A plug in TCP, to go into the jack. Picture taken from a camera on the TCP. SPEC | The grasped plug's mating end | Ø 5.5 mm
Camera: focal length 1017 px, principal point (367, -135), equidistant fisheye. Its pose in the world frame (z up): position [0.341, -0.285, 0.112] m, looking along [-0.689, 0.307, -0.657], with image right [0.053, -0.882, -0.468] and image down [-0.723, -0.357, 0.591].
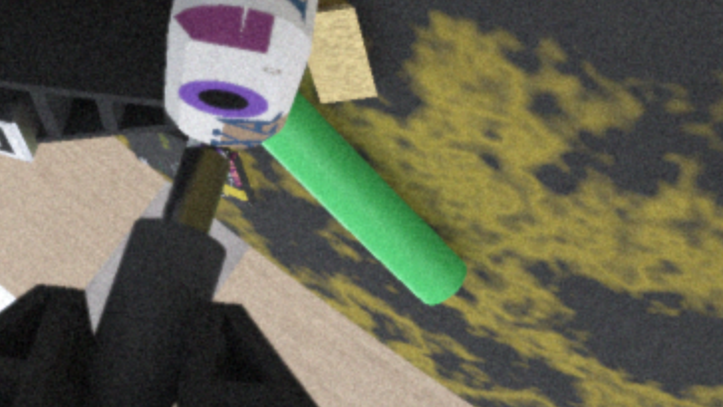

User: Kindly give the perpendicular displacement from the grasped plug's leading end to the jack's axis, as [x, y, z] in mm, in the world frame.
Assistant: [-3.7, 0.3, -0.6]
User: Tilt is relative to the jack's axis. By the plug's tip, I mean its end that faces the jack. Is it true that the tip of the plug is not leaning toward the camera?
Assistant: Yes
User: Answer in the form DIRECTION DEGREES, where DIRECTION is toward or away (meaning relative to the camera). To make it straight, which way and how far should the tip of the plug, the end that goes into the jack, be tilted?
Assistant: toward 6.0
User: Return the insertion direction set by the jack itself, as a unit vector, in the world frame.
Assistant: [0.17, 0.39, -0.91]
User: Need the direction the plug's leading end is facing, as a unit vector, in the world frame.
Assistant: [0.05, 0.28, -0.96]
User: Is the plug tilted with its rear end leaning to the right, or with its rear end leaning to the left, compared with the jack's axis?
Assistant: left
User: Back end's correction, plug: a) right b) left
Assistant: a
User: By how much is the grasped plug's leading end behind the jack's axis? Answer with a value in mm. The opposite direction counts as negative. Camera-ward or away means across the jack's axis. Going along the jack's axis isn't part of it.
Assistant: -4
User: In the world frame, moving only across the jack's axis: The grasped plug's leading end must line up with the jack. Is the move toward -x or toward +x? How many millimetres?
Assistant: 4 mm -x
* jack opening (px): (223, 99)
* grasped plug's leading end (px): (209, 152)
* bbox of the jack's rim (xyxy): [197, 88, 248, 110]
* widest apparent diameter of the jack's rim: 52 px
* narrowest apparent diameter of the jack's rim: 19 px
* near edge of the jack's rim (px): (225, 89)
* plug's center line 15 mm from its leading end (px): (168, 273)
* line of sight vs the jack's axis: 67.9°
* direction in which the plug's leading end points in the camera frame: [0.21, -0.70, 0.68]
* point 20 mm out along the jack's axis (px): (196, 262)
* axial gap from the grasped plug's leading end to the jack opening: 8 mm
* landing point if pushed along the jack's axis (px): (220, 86)
